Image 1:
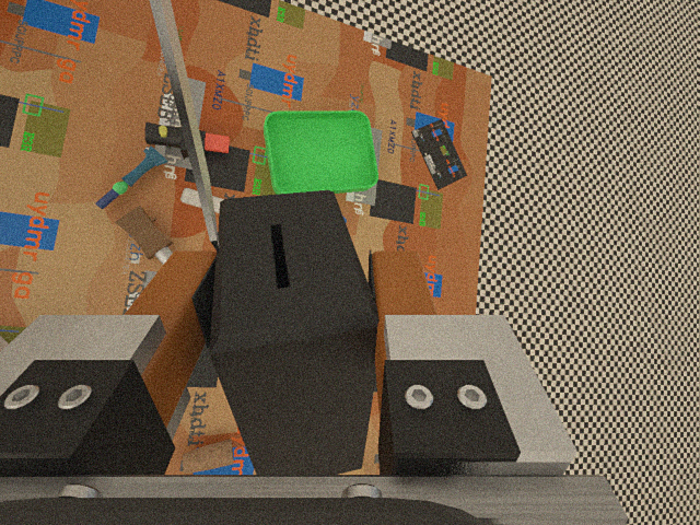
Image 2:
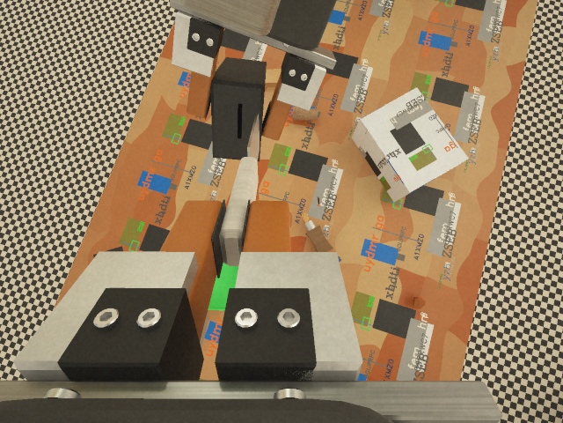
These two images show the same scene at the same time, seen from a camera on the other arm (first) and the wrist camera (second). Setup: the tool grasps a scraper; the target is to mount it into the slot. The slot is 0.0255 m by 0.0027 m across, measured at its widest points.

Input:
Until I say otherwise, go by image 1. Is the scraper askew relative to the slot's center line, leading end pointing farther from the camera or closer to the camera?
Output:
Farther
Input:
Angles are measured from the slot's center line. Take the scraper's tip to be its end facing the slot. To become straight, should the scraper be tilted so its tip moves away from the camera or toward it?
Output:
It should be tilted so its tip moves toward the camera.
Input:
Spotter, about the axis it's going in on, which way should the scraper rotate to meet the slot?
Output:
Clockwise
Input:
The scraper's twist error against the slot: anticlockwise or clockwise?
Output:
The twist error is anticlockwise.
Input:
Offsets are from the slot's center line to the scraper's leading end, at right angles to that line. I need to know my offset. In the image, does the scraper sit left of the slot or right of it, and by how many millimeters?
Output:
Left of it, 14 mm
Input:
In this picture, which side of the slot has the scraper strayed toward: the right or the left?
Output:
It has strayed toward the left.
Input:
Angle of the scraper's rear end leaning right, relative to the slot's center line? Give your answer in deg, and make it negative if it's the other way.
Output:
+2
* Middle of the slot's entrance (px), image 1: [279, 252]
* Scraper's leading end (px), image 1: [216, 233]
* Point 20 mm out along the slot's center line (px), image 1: [270, 182]
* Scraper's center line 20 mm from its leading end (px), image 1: [198, 155]
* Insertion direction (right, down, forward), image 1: [-0.03, 0.75, 0.66]
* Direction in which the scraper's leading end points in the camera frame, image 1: [-0.08, 0.72, 0.69]
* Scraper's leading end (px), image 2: [258, 127]
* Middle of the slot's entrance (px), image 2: [239, 122]
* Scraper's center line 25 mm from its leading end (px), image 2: [256, 140]
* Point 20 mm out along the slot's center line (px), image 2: [237, 132]
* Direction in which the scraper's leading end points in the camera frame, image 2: [0.00, -0.55, 0.83]
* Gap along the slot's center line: 8 mm
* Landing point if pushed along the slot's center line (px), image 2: [259, 123]
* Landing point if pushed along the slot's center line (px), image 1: [222, 259]
